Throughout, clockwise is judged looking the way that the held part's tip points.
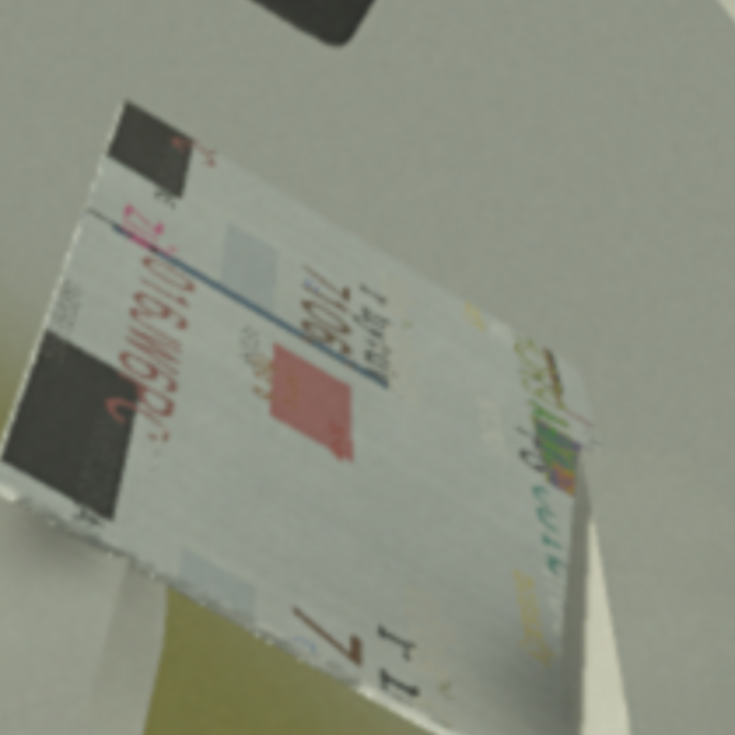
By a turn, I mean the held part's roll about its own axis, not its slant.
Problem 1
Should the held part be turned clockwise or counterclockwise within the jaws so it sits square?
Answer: Counterclockwise
